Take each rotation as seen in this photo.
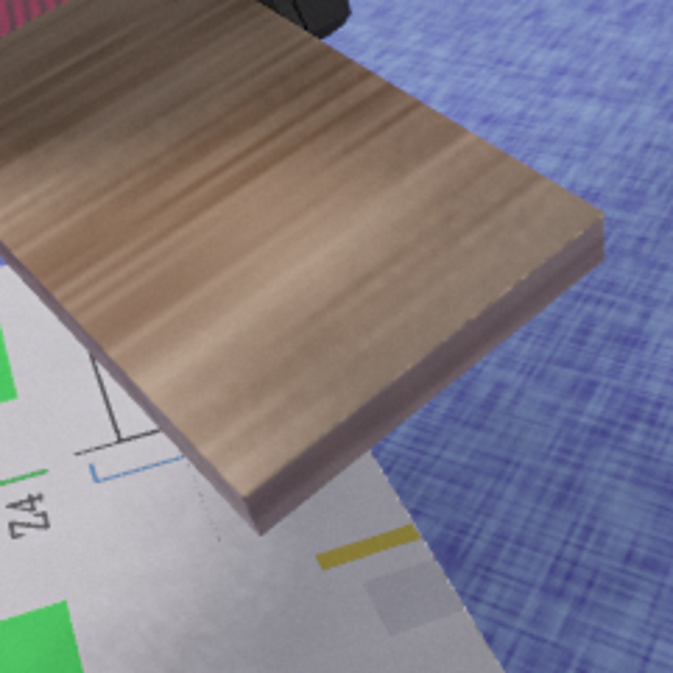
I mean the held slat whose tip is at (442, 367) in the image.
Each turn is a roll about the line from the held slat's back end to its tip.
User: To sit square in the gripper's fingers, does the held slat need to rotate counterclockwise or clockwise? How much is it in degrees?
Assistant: Clockwise, 2.5°
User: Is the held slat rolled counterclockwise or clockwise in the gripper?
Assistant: Counterclockwise
